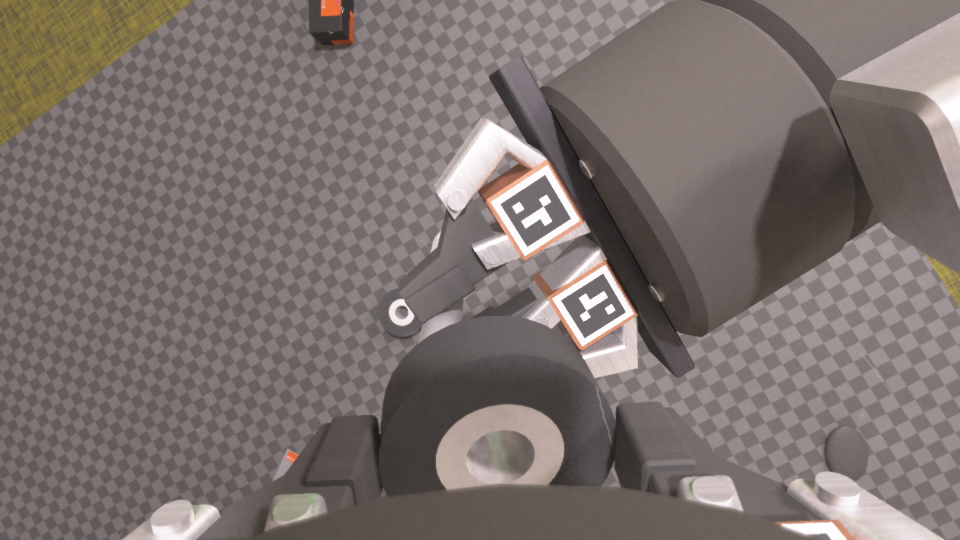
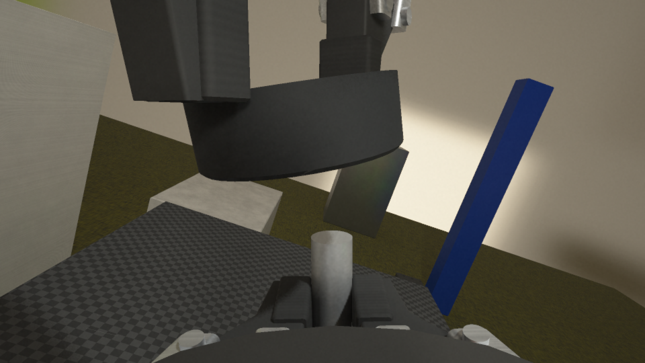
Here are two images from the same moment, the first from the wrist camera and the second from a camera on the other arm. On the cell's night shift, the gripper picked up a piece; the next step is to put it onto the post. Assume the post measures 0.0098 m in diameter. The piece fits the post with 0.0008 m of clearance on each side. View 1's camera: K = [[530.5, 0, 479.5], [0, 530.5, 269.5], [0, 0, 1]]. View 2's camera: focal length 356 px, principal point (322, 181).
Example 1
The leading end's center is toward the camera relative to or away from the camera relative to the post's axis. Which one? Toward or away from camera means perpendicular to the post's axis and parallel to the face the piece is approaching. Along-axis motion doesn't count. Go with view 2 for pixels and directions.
Toward

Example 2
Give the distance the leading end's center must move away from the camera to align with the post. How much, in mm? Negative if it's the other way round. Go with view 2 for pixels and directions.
+9.6

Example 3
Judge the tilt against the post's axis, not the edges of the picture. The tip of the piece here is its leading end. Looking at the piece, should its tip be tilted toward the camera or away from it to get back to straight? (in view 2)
toward

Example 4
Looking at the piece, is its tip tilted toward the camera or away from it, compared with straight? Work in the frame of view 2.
away

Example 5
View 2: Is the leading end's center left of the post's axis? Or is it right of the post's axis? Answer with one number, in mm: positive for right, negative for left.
-6.1

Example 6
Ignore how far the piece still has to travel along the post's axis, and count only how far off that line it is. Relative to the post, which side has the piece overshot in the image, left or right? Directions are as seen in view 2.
Left

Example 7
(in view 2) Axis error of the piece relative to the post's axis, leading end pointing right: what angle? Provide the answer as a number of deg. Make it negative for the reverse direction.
+8

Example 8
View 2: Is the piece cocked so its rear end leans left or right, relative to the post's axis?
Left

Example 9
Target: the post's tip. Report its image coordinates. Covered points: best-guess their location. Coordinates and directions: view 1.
(436, 357)

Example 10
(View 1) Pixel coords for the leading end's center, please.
(489, 407)

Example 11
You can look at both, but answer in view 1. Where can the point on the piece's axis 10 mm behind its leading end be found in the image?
(497, 444)

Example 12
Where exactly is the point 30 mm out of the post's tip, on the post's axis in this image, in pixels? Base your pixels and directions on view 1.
(423, 440)

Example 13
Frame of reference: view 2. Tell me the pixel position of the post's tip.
(331, 237)

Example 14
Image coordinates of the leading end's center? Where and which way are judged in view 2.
(302, 155)

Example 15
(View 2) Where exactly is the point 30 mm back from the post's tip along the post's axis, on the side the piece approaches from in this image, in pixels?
(331, 106)

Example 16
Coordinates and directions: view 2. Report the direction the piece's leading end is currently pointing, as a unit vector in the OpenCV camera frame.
[0.14, 0.96, 0.24]

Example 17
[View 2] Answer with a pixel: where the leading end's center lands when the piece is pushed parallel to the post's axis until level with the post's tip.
(304, 252)

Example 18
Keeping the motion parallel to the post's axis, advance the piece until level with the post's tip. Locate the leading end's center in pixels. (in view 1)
(488, 355)
